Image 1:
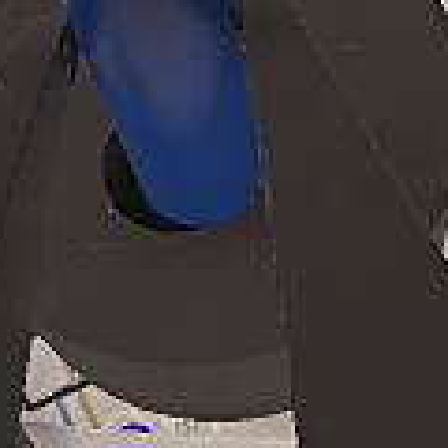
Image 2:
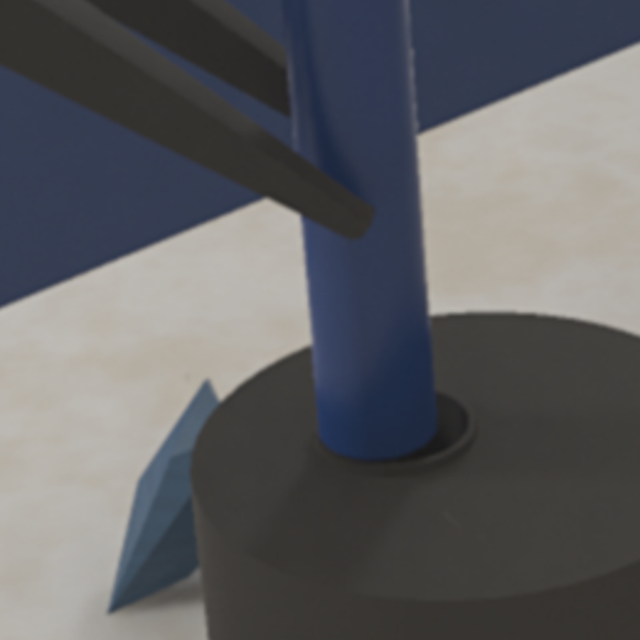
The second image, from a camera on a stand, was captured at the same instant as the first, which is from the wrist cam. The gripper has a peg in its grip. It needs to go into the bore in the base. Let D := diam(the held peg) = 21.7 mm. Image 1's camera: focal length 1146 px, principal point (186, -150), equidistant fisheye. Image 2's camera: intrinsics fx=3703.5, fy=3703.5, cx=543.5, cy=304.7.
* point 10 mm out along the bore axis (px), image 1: (169, 139)
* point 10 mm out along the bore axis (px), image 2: (392, 377)
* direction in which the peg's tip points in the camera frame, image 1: [0.13, 0.62, 0.77]
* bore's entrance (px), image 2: (395, 424)
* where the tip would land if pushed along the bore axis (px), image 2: (378, 435)
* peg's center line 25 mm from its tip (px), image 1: (182, 111)
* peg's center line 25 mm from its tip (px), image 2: (369, 316)
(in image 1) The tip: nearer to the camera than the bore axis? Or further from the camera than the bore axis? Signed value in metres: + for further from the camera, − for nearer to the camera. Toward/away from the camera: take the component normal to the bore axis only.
-0.0033
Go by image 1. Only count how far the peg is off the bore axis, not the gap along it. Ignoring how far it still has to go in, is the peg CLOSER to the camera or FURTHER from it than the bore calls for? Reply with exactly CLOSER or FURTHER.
CLOSER
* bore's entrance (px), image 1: (177, 162)
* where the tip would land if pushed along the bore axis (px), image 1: (200, 172)
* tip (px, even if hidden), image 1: (200, 171)
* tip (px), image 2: (378, 435)
